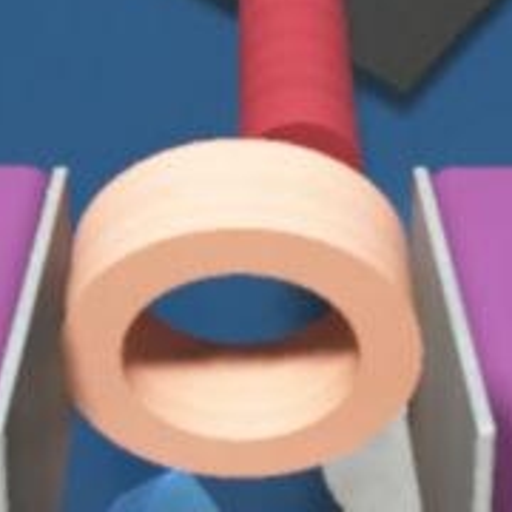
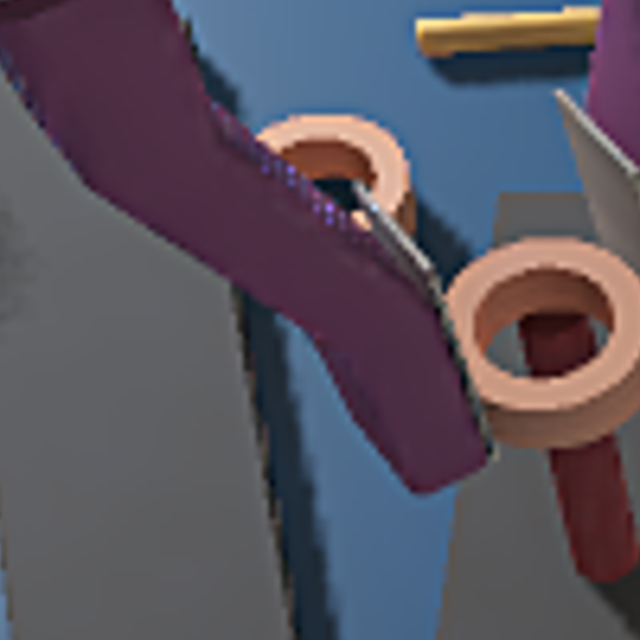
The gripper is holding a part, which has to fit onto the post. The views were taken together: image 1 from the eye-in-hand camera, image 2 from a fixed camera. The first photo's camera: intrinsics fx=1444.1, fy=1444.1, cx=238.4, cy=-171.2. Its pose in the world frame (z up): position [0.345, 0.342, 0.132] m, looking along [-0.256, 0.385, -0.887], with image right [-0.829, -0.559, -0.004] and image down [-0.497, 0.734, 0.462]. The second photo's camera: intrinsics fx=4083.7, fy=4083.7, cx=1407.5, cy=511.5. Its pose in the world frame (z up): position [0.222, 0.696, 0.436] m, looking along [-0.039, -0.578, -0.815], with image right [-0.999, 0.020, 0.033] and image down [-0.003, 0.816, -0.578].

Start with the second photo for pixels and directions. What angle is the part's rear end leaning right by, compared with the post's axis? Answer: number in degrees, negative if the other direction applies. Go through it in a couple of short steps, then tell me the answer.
Leading end at (552, 365)
10 mm back along its center line: (542, 314)
If it were straight, that would be at (540, 311)
The difference has a component of 1.2 px right
At about 8.91 px/mm, that's 1.2 / 8.91 = 0.1 mm
Its rear end leans asin(0.1 / 10) = 1° that way, so its leading end points left
=> 1
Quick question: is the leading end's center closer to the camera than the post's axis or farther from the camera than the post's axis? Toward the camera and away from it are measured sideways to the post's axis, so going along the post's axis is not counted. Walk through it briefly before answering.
The second photo: leading end at (552, 365), post at (550, 306)
The first photo: leading end at (240, 265), post at (300, 171)
Let g be the gap along the axis, d the offset away from the second photo's camera, and s the offset to the right in the second photo
s ≈ -1.3 mm
In the second photo it looks -6.7 mm out along the axis: 0.63 g + 0.78 d = -6.7
In the first photo it looks 6.4 mm out along the axis: 0.65 g - 0.7 d + 0.28 s = 6.4
Solving: g = 0.6 mm, d = -9.1 mm
=> Closer
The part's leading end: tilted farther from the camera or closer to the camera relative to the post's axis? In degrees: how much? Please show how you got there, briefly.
If it were straight, the part would be seen about 38° from end-on
It's seen about 36° from end-on
Its rear end leans 38 - 36 = 2° closer to the camera, so its leading end points farther from the camera
=> Farther, 2°
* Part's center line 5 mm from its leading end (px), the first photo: (240, 320)
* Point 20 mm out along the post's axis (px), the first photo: (311, 405)
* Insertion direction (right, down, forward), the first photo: [0.00, -0.46, 0.89]
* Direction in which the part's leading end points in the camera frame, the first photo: [0.00, -0.50, 0.87]
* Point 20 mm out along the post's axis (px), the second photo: (526, 197)
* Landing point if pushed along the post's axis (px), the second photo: (553, 368)
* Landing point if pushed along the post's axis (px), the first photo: (240, 259)
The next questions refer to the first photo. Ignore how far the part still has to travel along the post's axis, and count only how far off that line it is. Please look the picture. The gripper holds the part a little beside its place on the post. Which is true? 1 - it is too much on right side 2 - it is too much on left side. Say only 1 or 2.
2
